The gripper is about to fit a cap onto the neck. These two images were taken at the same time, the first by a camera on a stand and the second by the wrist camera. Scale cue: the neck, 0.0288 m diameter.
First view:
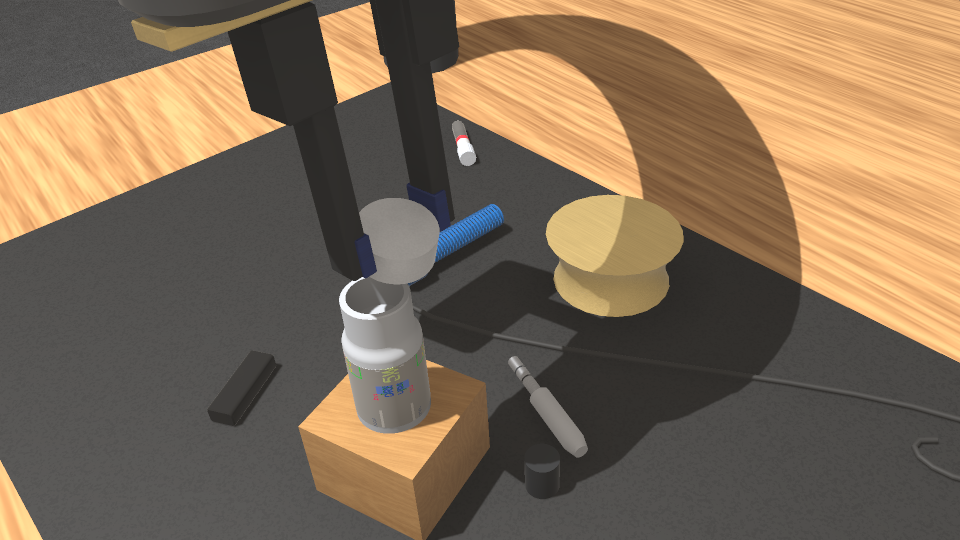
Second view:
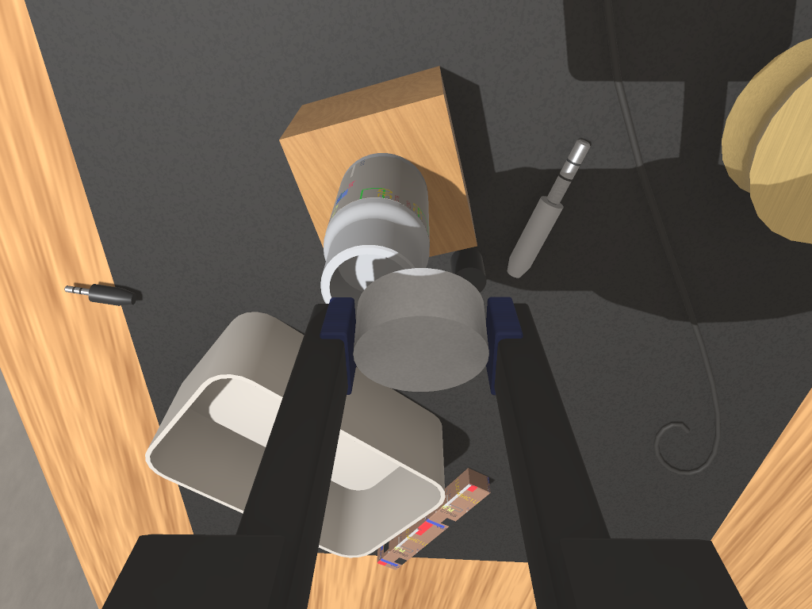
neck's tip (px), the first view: [374, 294]
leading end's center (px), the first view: [394, 252]
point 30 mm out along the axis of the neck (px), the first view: [364, 234]
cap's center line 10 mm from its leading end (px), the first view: [396, 236]
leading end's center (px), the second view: [420, 310]
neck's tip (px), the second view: [371, 290]
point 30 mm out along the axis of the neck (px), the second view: [361, 360]
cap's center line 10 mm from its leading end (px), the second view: [420, 341]
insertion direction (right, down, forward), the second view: [0.02, -0.57, 0.82]
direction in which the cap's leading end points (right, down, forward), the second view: [0.01, -0.77, 0.63]
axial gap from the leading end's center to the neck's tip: 12.0 mm
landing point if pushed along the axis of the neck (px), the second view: [420, 285]
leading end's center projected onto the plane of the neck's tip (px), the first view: [398, 276]

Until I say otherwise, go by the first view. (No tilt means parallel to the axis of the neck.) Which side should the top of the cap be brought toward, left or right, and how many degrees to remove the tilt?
Left, 9°

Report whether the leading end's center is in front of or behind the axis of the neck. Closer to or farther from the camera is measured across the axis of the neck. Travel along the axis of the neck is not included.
behind

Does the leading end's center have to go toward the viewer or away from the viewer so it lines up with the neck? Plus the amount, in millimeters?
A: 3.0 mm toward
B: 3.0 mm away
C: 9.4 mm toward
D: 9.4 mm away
C

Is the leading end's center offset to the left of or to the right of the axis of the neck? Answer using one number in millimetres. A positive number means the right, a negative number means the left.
10.5

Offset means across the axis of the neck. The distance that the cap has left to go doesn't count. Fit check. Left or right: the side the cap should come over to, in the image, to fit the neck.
Left

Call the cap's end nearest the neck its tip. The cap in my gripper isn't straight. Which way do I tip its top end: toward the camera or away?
Away from the camera.

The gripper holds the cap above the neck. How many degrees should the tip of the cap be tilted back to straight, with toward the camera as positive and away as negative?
+13°
